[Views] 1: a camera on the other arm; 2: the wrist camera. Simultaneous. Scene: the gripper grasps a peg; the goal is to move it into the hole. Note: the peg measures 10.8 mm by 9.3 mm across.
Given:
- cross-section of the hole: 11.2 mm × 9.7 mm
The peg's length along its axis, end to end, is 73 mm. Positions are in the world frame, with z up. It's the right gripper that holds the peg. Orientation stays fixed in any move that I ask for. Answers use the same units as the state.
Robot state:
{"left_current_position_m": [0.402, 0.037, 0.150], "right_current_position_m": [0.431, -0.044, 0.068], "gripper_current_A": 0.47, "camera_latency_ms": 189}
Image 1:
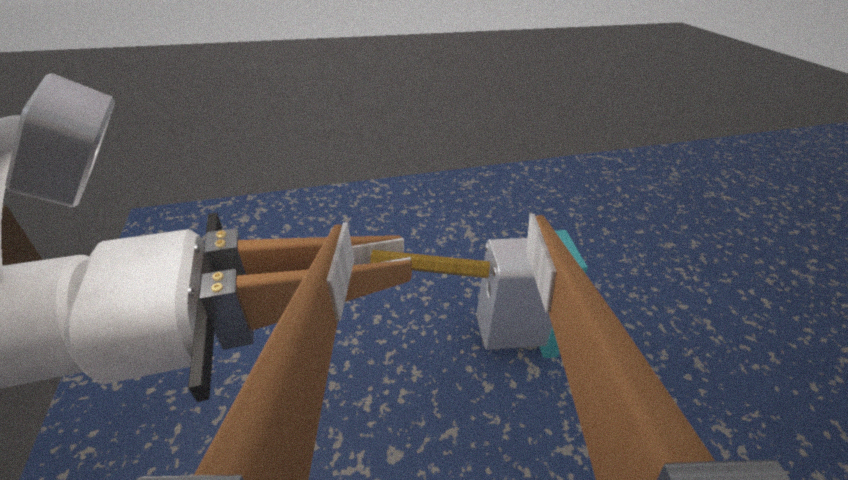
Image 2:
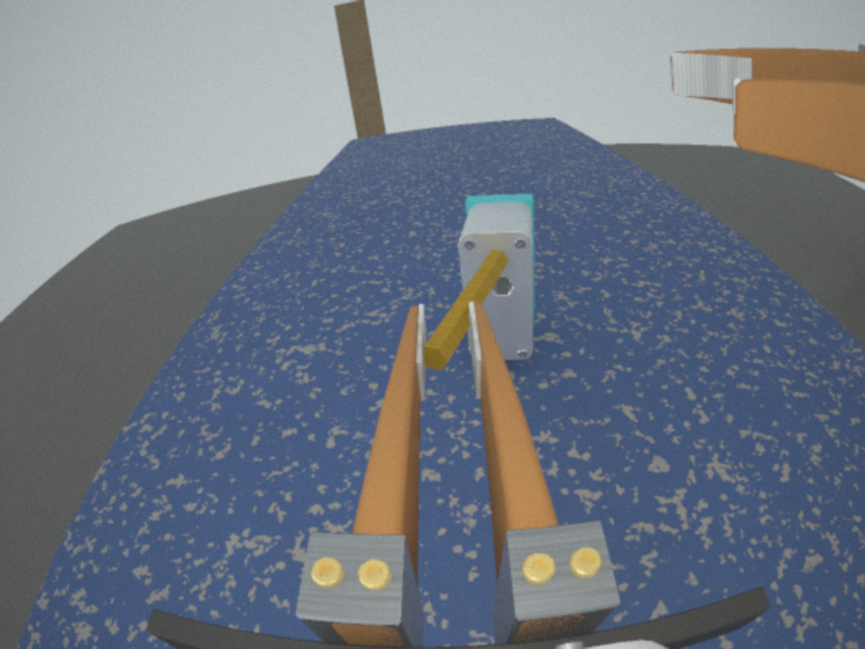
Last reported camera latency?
189 ms
